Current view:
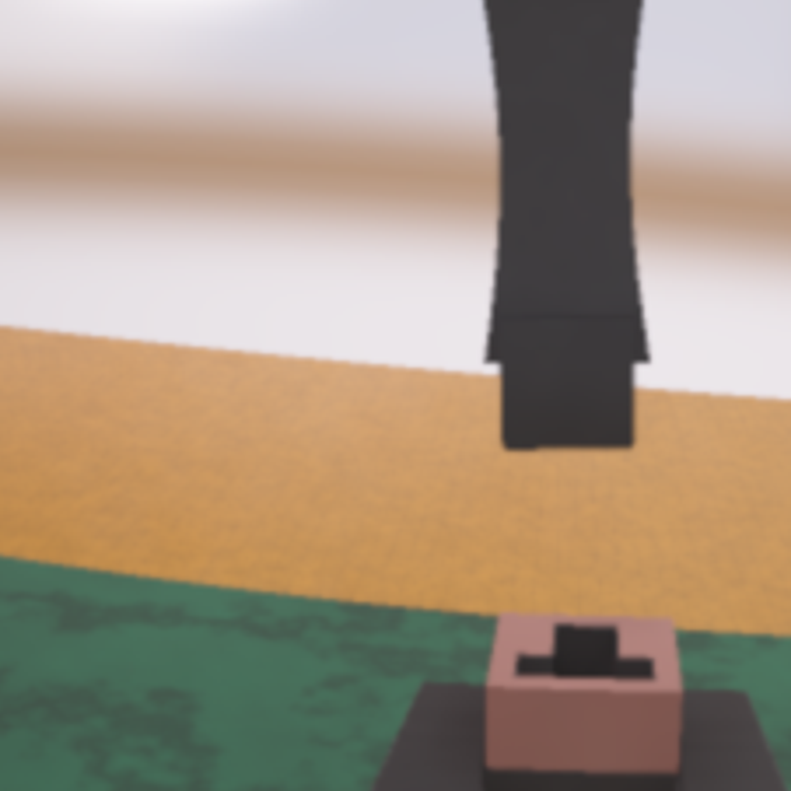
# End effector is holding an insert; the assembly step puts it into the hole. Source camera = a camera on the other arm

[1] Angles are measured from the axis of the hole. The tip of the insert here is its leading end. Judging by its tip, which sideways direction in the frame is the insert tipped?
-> Right
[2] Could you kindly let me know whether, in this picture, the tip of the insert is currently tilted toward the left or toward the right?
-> The tip is tilted toward the right.
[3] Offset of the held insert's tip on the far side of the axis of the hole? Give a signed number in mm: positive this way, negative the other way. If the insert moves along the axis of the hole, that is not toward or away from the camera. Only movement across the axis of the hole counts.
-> -4.6
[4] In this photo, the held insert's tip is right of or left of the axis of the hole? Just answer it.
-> Left
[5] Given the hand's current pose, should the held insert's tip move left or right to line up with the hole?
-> Right
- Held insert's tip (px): (569, 433)
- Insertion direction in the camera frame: [-0.03, 0.99, 0.13]
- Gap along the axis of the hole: 17.2 mm
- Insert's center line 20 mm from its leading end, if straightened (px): (578, 118)
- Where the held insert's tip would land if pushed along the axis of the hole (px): (563, 677)
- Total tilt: 2 deg
